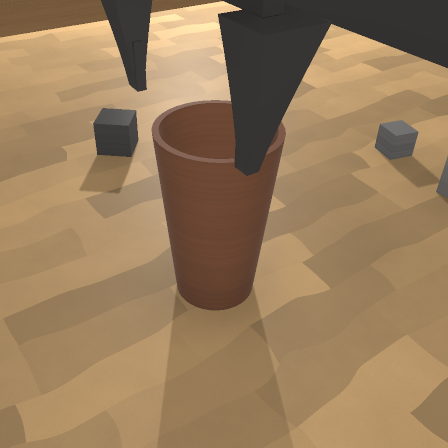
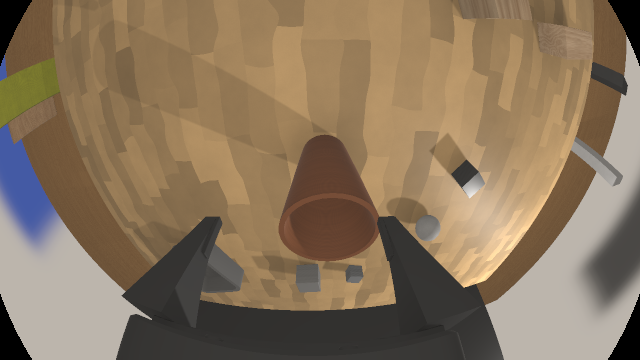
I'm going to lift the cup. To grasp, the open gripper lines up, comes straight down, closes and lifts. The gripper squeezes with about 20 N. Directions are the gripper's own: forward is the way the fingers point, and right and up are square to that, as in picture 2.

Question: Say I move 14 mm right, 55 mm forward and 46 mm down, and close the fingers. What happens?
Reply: It's held firmly, and lifts cleanly.

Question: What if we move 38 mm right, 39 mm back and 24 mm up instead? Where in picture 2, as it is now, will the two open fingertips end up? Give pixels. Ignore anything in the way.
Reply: (273, 259) and (497, 238)

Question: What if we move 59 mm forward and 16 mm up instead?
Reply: (244, 144) and (360, 142)
